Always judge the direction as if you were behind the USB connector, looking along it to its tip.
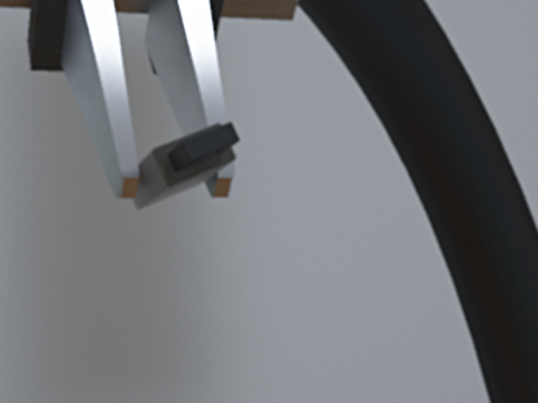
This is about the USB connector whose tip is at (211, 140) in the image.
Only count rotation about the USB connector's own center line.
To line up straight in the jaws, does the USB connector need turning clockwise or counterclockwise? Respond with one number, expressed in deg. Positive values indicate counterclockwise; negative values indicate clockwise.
22
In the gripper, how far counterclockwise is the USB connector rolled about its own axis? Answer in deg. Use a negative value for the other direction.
-22
